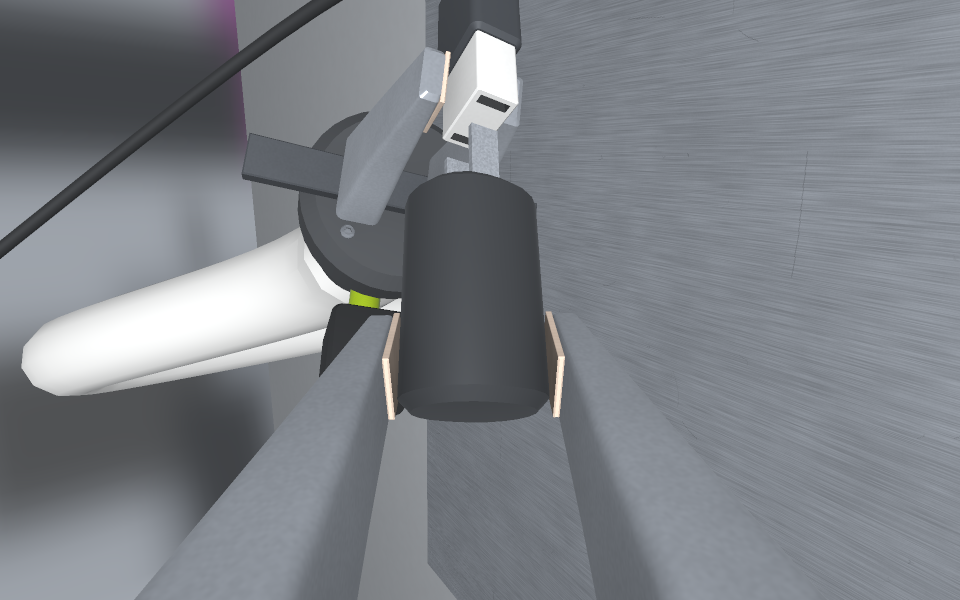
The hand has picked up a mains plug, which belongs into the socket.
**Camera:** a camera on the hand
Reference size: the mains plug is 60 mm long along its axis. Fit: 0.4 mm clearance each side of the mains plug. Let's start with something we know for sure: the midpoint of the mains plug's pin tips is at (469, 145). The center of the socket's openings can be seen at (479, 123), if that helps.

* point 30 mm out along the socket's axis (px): (481, 242)
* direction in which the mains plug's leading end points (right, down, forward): [-0.02, -0.92, 0.38]
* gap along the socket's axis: 2.2 mm
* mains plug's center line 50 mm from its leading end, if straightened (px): (472, 358)
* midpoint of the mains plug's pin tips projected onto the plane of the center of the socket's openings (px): (469, 137)
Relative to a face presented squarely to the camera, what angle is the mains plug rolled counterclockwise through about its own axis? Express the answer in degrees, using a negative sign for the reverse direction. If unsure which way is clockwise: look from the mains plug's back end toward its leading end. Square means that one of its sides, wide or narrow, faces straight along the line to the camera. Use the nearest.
-27
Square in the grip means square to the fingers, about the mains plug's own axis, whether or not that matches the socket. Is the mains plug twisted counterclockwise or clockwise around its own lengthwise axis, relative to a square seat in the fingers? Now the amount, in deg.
clockwise, 27 deg
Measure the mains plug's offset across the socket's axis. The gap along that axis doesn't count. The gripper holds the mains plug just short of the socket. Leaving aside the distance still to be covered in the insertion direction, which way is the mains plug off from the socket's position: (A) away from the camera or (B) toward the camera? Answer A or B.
A
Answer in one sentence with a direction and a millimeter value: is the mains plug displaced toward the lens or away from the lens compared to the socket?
It is displaced 4.5 mm away from the lens.
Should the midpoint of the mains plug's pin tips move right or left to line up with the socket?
right
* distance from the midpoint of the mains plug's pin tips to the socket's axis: 5.0 mm
